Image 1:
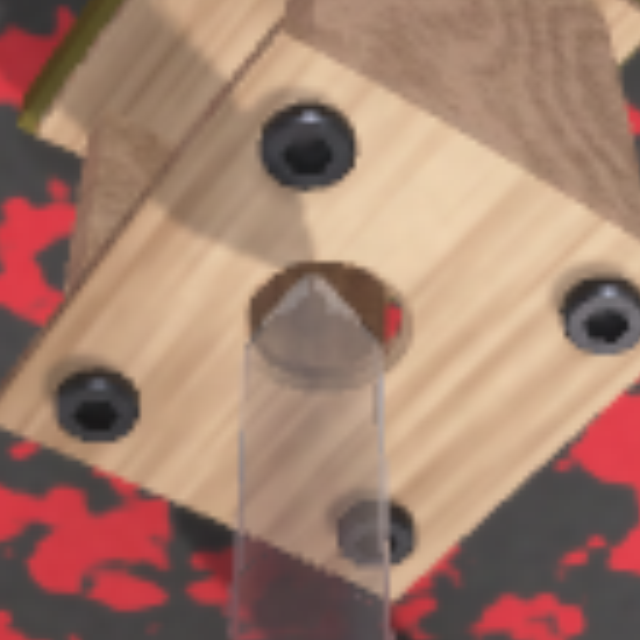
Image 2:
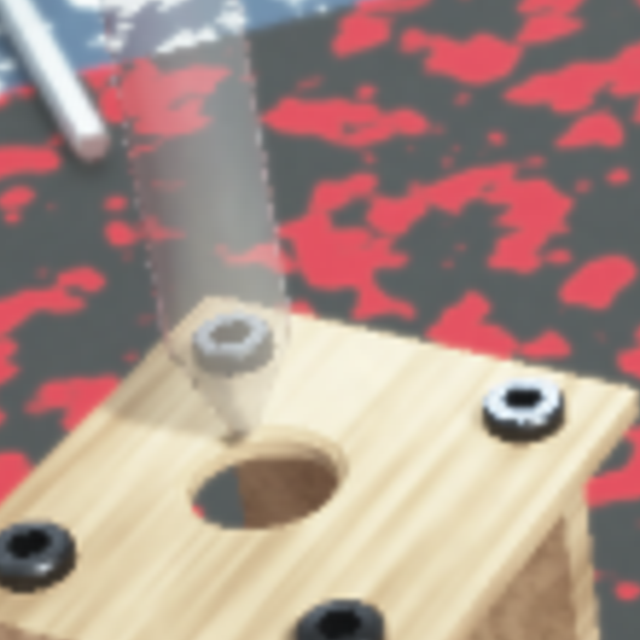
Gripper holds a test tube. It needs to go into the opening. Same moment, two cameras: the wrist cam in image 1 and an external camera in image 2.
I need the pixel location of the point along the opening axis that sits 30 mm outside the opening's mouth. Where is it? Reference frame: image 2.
x=191, y=68
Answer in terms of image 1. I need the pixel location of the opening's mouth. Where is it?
x=324, y=328
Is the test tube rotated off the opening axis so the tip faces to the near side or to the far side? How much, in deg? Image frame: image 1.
0°
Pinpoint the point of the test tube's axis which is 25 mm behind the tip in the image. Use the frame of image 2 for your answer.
x=185, y=92
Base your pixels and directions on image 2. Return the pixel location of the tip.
x=244, y=427
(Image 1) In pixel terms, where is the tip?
x=312, y=288
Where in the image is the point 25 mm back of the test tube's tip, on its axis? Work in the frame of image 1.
x=312, y=572
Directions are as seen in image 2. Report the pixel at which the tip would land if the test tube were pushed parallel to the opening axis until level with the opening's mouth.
x=246, y=441
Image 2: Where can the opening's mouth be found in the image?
x=261, y=476
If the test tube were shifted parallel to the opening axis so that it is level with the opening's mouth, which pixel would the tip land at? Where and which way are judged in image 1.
x=312, y=277
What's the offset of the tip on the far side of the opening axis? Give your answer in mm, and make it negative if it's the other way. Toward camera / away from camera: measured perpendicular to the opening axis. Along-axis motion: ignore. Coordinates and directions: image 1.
-4.1
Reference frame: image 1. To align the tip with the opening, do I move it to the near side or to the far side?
far side
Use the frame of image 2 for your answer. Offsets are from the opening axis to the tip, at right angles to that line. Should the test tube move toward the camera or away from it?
toward
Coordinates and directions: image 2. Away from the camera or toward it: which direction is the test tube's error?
Away from the camera.
